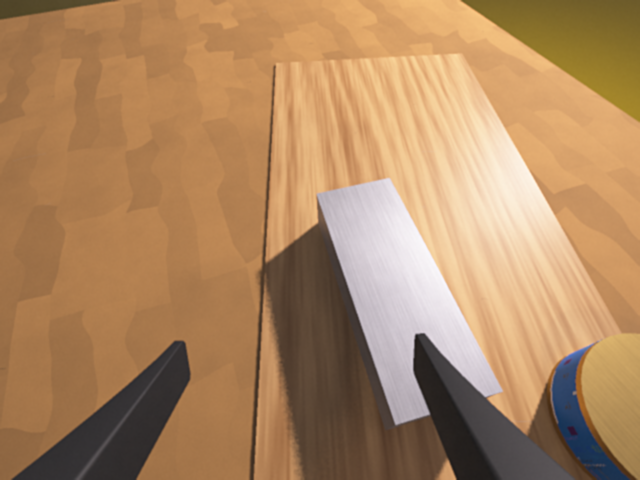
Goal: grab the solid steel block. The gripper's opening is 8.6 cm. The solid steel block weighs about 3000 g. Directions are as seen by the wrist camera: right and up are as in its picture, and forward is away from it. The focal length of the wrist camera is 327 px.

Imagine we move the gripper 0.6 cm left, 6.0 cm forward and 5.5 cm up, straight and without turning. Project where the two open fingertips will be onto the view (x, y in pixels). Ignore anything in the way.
(221, 223) and (373, 218)

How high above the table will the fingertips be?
8.5 cm

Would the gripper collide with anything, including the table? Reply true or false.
false
